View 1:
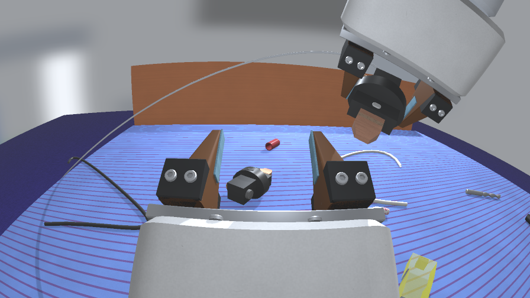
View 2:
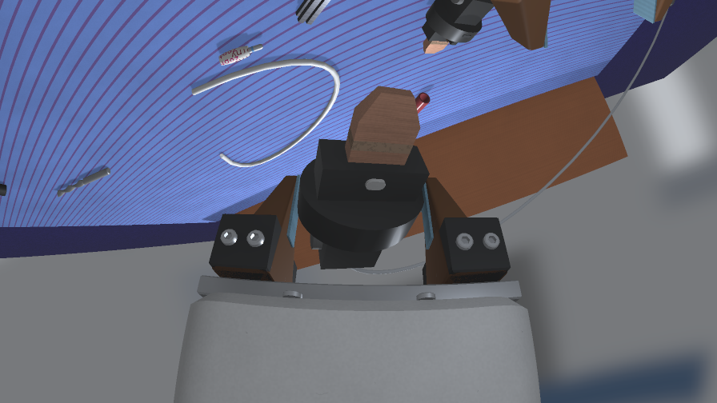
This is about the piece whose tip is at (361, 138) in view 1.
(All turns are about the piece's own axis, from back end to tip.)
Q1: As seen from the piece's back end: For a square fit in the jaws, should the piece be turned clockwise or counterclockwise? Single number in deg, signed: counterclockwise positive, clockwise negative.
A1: +11
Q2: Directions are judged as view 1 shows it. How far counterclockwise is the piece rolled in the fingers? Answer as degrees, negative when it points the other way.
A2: +11
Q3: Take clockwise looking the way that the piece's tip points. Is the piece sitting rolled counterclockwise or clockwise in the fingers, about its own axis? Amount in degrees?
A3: Clockwise, 11 degrees
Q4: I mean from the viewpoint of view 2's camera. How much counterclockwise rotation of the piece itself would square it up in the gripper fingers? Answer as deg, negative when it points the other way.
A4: -11
